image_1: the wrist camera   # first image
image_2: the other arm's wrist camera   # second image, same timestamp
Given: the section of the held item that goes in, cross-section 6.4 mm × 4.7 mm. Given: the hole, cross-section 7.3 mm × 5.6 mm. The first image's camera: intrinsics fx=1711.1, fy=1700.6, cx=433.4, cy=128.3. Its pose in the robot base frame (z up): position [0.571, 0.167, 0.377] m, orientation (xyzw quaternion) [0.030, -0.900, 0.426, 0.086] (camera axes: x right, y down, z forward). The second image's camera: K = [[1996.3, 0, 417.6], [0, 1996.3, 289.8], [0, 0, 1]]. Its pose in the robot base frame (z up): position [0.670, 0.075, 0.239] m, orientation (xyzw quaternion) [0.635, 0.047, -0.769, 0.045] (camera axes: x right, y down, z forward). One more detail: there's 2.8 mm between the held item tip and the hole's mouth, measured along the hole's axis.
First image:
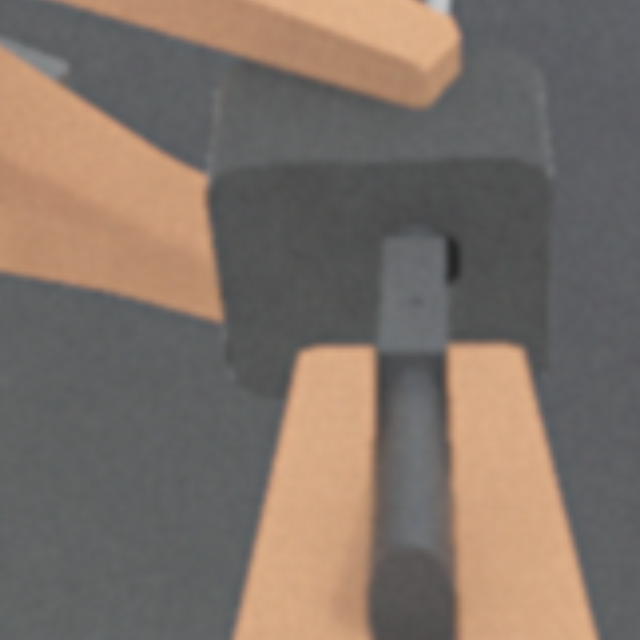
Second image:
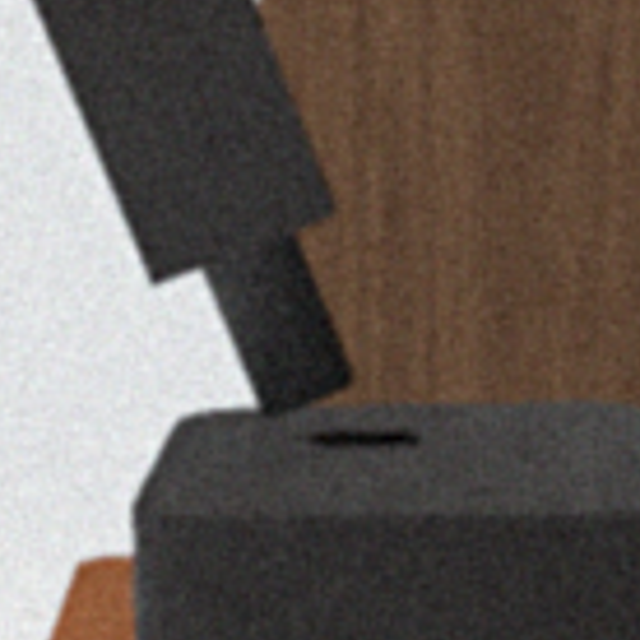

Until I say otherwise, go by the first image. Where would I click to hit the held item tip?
(416, 255)
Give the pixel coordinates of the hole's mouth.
(430, 261)
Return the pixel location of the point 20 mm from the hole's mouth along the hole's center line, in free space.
(434, 421)
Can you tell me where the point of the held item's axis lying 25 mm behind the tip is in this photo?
(414, 376)
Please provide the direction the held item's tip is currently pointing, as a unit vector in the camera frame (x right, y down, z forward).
[0.00, -0.31, 0.95]
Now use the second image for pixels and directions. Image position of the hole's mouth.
(367, 437)
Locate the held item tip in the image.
(309, 398)
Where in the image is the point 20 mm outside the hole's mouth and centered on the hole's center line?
(362, 123)
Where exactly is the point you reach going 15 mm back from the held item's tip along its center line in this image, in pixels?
(218, 177)
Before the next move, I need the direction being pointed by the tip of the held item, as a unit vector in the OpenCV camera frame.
[0.37, 0.92, 0.13]
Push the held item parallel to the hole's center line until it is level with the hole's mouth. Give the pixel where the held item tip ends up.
(310, 442)
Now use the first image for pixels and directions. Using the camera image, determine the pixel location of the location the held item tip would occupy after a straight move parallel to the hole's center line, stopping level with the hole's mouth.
(415, 234)
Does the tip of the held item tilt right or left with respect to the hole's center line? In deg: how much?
1 degree right
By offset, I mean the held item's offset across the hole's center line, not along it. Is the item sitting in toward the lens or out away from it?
in
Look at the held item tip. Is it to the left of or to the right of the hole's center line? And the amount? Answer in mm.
1 mm left
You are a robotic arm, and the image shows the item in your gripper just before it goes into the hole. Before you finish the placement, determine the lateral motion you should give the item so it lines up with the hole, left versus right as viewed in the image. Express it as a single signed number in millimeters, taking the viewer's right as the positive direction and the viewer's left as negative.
+1 mm
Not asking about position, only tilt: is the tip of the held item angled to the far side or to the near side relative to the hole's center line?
Far side
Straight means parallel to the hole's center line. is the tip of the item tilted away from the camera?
yes
